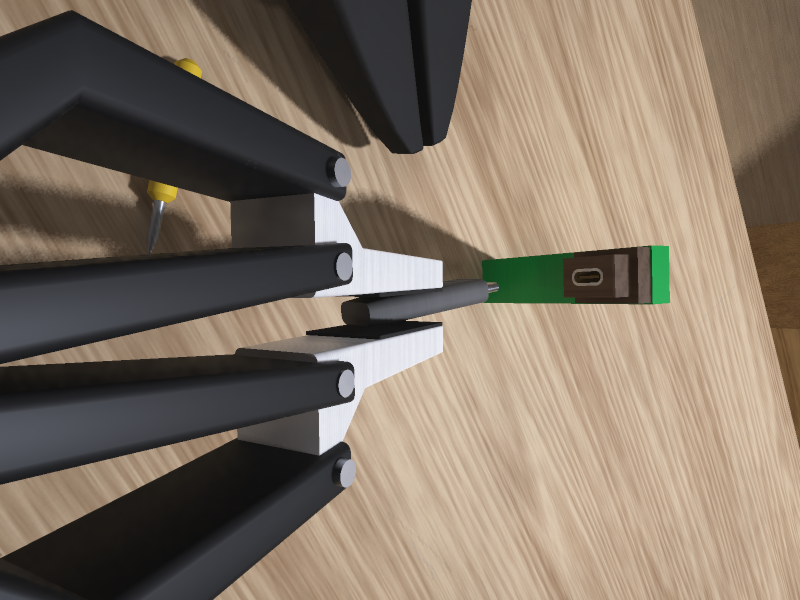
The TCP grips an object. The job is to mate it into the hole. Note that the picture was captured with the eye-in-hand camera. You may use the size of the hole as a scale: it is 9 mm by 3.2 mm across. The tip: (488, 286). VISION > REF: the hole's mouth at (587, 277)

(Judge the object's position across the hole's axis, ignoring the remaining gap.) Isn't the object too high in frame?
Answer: No
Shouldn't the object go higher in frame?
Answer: Yes
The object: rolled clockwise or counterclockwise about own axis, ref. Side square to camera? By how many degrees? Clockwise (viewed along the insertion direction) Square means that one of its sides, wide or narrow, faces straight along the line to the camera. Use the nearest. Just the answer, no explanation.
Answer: clockwise, 9.4°
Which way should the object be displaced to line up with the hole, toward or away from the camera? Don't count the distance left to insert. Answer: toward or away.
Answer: toward
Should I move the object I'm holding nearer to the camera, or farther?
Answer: I should move it nearer.
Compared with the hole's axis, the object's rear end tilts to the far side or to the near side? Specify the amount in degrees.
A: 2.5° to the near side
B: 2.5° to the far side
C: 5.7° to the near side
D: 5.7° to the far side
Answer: C
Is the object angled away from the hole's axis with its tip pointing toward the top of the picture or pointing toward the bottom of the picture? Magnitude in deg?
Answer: up, 6.4°
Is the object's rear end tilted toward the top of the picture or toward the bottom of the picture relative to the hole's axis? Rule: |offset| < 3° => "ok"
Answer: down
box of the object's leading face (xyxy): [477, 282, 499, 291]
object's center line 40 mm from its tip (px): (375, 309)
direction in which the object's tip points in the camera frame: [0.76, -0.16, 0.63]
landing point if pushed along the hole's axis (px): (547, 284)
